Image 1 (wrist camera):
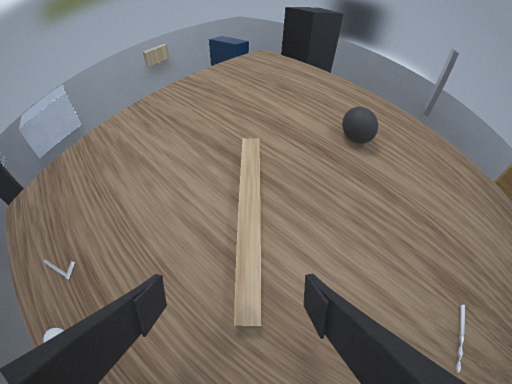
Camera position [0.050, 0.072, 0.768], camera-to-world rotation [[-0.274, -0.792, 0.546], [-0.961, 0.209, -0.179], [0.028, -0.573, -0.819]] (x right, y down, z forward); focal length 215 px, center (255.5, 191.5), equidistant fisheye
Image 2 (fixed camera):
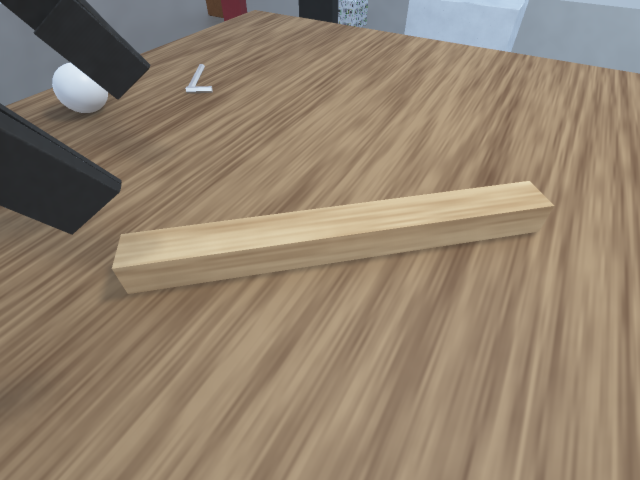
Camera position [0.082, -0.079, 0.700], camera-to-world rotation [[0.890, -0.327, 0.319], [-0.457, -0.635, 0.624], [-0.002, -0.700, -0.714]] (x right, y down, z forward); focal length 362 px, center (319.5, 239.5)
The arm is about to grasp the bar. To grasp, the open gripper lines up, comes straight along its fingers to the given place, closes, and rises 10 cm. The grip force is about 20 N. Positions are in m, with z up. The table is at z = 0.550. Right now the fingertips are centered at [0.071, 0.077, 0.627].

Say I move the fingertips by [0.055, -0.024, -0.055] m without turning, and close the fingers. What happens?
It's held firmly, and lifts cleanly.

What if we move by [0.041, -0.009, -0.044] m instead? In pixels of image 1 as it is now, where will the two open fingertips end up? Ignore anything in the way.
[185, 253] and [286, 252]

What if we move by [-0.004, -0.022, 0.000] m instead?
[196, 291] and [334, 285]

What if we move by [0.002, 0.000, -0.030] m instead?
[177, 293] and [294, 293]

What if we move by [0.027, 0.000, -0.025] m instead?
[171, 264] and [285, 264]

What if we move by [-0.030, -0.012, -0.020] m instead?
[197, 330] and [325, 324]

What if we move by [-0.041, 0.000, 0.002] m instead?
[175, 350] and [324, 346]
